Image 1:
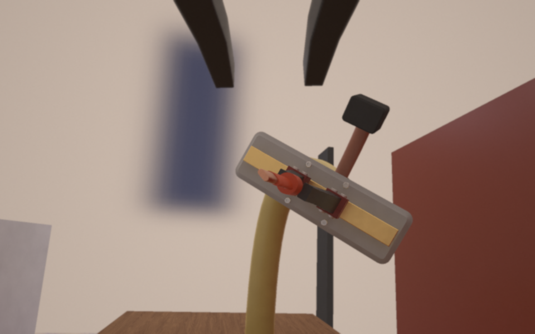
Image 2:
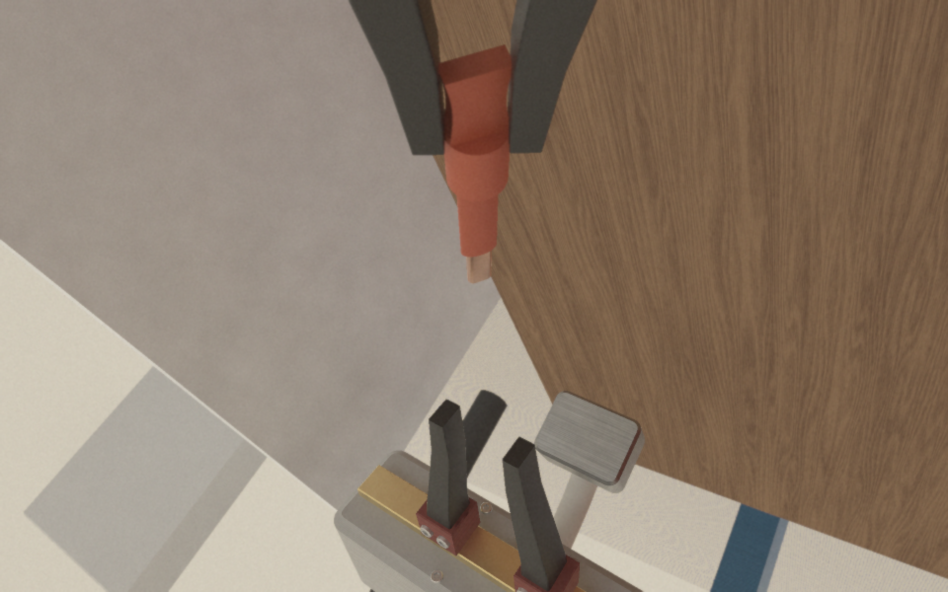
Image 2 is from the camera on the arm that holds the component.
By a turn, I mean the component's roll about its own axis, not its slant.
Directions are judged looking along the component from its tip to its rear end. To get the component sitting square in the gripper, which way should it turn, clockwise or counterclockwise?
counterclockwise
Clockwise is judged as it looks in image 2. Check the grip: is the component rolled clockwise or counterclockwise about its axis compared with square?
counterclockwise
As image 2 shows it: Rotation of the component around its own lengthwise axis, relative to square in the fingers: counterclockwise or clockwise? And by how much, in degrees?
19° counterclockwise
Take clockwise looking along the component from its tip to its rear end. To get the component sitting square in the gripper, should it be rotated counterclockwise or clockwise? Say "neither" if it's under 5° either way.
counterclockwise
